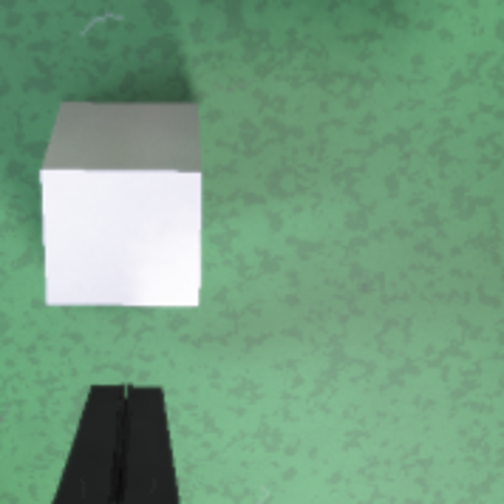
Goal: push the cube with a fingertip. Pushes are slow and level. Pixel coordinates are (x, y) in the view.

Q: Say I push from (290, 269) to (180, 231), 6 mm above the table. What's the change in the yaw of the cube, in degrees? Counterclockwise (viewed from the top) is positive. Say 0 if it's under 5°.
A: -7
